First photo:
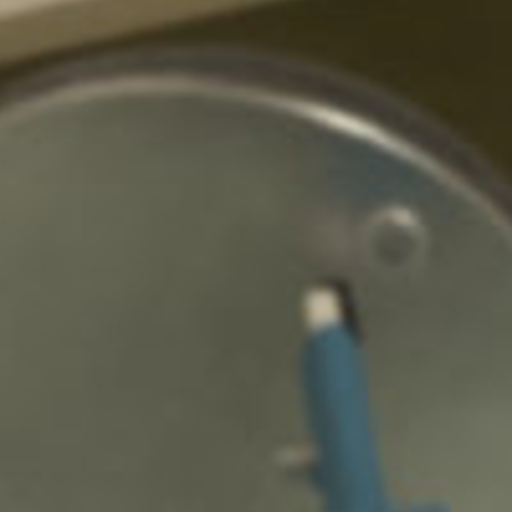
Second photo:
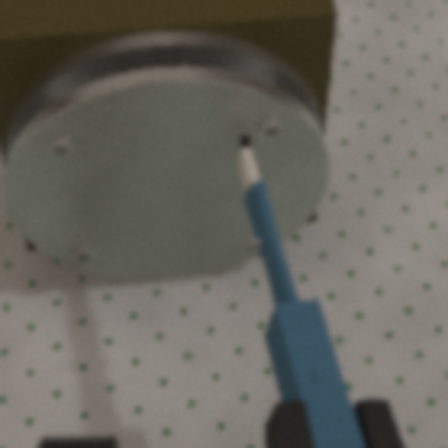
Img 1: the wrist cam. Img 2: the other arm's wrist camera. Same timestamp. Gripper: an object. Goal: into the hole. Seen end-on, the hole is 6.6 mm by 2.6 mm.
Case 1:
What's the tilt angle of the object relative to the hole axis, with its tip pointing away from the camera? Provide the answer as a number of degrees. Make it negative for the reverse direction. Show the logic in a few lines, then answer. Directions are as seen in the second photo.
If it were straight, the object would be seen about 51° from end-on
It's seen about 55° from end-on
Its back end leans 55 - 51 = 4° away from the camera, so its tip points towards the camera
Answer: -4
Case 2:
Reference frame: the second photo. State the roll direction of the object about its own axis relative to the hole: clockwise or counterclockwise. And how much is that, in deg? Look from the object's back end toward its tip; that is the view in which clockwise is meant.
8° clockwise
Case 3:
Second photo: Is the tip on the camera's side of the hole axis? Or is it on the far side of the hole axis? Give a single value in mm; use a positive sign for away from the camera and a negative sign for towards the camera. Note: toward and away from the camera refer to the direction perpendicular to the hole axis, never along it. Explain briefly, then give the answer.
The second photo: tip at (243, 155), hole at (245, 144)
The first photo: tip at (323, 324), hole at (340, 318)
Let g be the gap along the axis, d the offset away from the second photo's camera, and s the offset to the right in the second photo
s ≈ -0.8 mm
In the second photo it looks 2.6 mm out along the axis: 0.77 g + 0.63 d = 2.6
In the first photo it looks 0.7 mm out along the axis: 0.38 g + 0.84 d - 0.39 s = 0.7
Solving: g = 4.8 mm, d = -1.7 mm
Answer: -1.7
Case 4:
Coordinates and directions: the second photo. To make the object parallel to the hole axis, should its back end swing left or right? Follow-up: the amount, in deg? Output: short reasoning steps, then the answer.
Tip at (243, 155)
50 mm back along its center line: (296, 337)
If it were straight, that would be at (272, 335)
The difference has a component of 23.3 px right
At about 4.64 px/mm, that's 23.3 / 4.64 = 5.0 mm
Its back end leans asin(5.0 / 50) = 6° that way, so its tip points left
Answer: 6° left
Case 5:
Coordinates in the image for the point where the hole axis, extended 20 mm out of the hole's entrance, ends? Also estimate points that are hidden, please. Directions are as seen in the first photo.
(330, 412)
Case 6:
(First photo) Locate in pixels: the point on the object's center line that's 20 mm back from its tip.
(342, 430)
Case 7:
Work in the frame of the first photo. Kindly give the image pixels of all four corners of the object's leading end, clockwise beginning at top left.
(307, 292), (333, 290), (339, 355), (313, 358)
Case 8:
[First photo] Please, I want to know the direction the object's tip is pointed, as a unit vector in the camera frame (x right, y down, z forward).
[-0.12, -0.37, 0.92]
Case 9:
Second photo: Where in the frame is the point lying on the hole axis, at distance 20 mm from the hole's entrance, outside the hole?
(255, 208)
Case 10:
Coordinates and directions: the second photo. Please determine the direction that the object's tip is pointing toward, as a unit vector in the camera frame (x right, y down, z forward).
[-0.25, -0.79, 0.57]
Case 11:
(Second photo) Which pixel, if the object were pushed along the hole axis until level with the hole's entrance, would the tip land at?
(241, 140)
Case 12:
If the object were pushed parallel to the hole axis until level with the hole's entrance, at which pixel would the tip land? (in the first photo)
(325, 304)
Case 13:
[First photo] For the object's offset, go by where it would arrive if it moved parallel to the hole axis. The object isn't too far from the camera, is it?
No, it isn't.
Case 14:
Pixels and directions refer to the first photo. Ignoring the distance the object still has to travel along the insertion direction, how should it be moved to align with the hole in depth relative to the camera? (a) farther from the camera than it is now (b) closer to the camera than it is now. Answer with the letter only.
a
